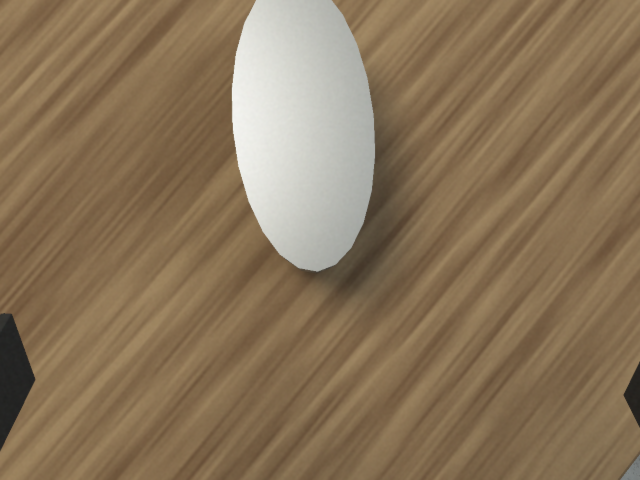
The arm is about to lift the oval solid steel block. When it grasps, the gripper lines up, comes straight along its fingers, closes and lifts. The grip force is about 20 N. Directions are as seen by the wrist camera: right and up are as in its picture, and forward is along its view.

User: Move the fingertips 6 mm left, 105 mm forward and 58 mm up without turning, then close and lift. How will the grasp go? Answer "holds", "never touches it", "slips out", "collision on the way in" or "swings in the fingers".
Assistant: holds

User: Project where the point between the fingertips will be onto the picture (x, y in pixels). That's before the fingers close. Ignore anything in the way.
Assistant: [309, 129]

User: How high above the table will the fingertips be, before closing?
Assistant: 17 mm

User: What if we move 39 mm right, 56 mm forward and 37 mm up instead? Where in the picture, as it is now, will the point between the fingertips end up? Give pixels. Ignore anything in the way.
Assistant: [476, 175]

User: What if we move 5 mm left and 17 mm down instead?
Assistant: [302, 452]

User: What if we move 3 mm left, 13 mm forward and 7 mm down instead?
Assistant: [315, 379]
